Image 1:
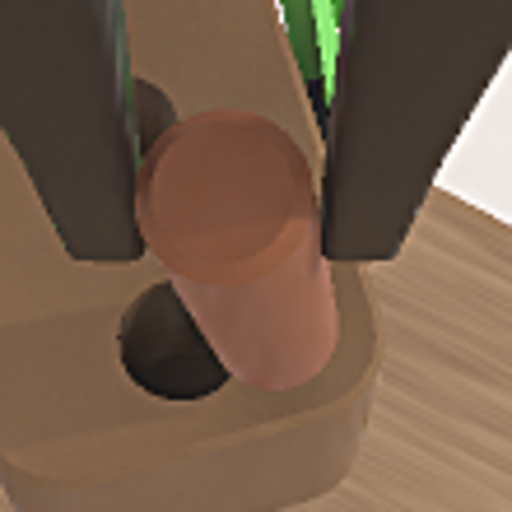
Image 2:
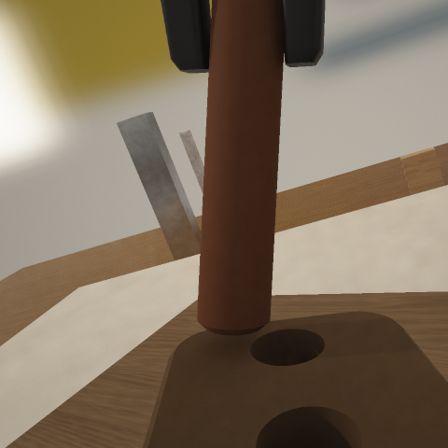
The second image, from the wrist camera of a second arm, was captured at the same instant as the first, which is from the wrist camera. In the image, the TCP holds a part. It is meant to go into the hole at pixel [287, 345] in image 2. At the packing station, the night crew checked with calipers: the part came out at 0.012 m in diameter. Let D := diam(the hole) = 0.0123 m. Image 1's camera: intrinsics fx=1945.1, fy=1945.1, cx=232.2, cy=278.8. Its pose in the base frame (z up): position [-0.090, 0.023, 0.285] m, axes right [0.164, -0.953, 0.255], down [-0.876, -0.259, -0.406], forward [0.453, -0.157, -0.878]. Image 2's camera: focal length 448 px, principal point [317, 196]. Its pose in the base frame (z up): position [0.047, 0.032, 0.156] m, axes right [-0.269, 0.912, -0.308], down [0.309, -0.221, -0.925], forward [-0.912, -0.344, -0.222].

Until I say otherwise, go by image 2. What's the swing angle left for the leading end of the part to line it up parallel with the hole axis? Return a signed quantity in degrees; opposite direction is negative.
-6.8
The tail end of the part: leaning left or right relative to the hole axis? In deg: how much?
6.8° right
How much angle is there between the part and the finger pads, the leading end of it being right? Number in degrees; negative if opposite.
-4.7
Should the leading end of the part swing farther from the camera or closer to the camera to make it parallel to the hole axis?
Farther
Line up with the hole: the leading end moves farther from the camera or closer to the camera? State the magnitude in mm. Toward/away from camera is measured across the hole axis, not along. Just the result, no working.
2.4 mm closer
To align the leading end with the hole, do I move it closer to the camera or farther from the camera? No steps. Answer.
Closer
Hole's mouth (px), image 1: [181, 339]
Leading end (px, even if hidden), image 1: [275, 329]
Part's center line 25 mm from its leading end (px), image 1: [256, 281]
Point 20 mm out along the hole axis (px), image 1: [175, 270]
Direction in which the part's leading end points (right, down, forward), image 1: [0.08, 0.18, 0.98]
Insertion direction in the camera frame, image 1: [0.00, 0.32, 0.95]
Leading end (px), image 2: [233, 325]
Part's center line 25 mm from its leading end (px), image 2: [241, 175]
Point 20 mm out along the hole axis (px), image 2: [280, 227]
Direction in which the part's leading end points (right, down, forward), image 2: [-0.05, 1.00, 0.03]
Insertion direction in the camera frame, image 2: [0.05, 0.99, 0.16]
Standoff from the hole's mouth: 3.4 mm
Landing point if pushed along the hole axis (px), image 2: [235, 344]
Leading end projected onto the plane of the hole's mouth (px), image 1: [274, 339]
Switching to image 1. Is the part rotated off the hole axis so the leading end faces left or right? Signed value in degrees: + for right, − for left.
+4.8
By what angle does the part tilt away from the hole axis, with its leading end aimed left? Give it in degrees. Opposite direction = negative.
-4.8
